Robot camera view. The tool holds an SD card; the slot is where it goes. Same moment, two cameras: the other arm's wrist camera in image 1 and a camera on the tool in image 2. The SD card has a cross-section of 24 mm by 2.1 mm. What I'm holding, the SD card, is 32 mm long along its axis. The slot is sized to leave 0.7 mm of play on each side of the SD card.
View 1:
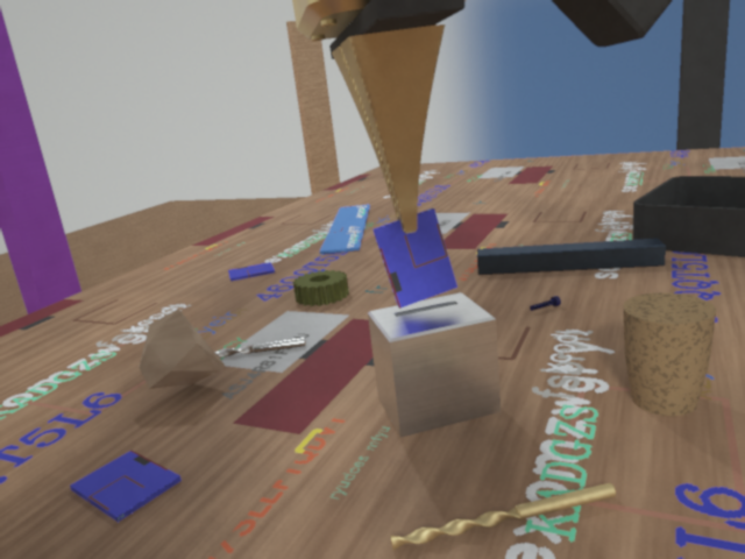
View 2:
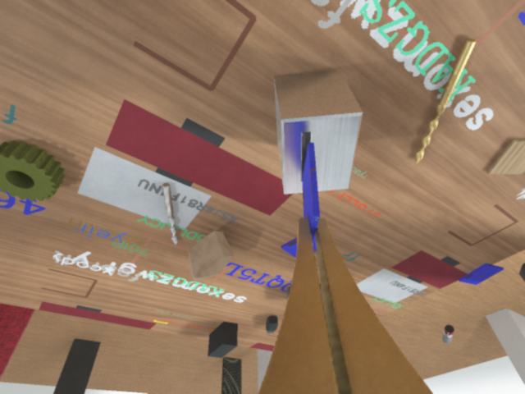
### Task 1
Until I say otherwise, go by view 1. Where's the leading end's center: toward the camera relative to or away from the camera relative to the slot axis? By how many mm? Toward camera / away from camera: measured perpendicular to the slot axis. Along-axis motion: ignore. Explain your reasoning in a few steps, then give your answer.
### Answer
View 1: leading end at [428, 297], slot at [426, 308]
View 2: leading end at [307, 163], slot at [305, 158]
Let g be the gap along the axis, d the offset away from view 1's camera, and s the offset to the right in view 1
s ≈ 1.0 mm
In view 1 it looks 4.1 mm out along the axis: 0.93 g + 0.37 d = 4.1
In view 2 it looks 0.2 mm across the axis (right is positive): -0.87 d + 0.49 s = 0.2
Solving: g = 4.3 mm, d = 0.3 mm
So: 0.3 mm away
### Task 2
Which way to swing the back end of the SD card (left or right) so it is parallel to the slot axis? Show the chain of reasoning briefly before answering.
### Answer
Leading end at [428, 297]
20 mm back along its center line: [412, 248]
If it were straight, that would be at [423, 247]
The difference has a component of 10.7 px left
At about 2.69 px/mm, that's 10.7 / 2.69 = 4.0 mm
Its back end leans asin(4.0 / 20) = 12° that way, so its leading end points right
So: Right
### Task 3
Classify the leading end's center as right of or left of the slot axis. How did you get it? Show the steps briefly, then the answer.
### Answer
Leading end at [428, 297], slot at [426, 308]
Gap along the axis ≈ 4.3 mm
Pushed straight in, it lands at [429, 307]
Its miss has a component of 2.5 px right
Scale that way ≈ 2.61 px/mm
Offset = 2.5 / 2.61 = 1.0 mm
So: Right
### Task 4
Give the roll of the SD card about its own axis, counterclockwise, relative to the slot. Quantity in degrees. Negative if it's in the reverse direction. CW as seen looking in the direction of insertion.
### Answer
-4
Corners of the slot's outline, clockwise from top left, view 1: [393, 313], [455, 300], [458, 303], [396, 316]
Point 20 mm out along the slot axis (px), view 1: [422, 258]
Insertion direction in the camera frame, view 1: [0.11, 0.94, 0.32]
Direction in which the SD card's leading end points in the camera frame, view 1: [0.30, 0.91, 0.27]
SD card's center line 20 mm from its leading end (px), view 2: [310, 204]
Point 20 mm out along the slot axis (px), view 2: [313, 191]
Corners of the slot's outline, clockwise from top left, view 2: [302, 133], [311, 132], [309, 180], [301, 180]
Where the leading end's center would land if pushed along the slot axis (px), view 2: [306, 156]
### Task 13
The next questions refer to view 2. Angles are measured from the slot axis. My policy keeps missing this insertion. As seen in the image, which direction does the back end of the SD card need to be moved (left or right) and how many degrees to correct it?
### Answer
Right, 7 degrees
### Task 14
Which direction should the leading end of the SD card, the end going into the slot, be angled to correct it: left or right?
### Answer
left
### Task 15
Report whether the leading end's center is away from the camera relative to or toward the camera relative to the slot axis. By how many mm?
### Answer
1.0 mm toward
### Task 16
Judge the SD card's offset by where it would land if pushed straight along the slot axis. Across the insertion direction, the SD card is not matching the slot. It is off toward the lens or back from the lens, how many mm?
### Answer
Toward the lens, 1.0 mm.
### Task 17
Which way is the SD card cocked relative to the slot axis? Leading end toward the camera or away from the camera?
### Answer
Toward
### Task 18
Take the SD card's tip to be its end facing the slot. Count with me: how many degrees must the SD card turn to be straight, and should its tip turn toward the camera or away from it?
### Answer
9 degrees, away from the camera.
